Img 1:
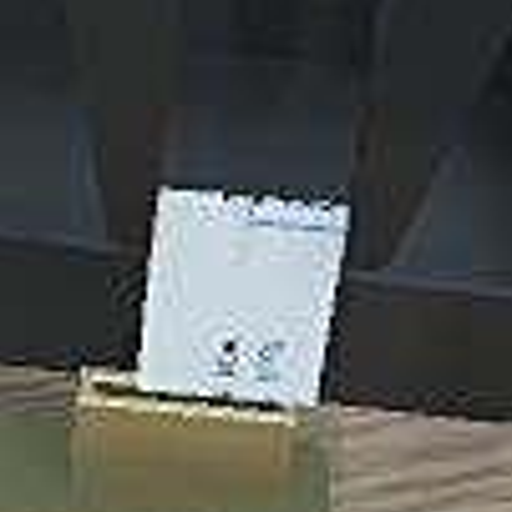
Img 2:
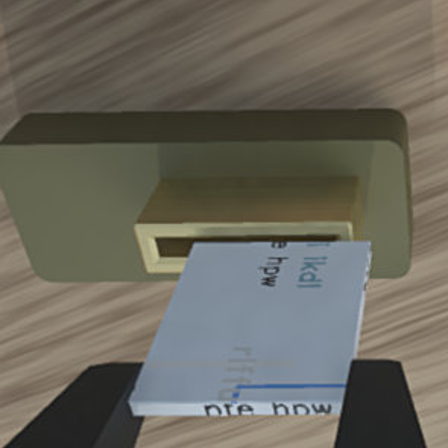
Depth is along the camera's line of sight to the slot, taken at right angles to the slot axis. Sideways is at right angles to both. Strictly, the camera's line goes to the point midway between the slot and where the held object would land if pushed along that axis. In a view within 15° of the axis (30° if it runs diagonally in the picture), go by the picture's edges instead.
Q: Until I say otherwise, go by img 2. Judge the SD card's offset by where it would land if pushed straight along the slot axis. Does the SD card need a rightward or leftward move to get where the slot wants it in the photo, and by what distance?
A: Leftward, 4.6 mm
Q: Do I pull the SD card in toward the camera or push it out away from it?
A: Push it out away from the camera, 2.4 mm.
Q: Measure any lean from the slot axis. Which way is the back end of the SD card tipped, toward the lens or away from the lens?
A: Away from the lens
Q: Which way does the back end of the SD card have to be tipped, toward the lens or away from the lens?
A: Toward the lens
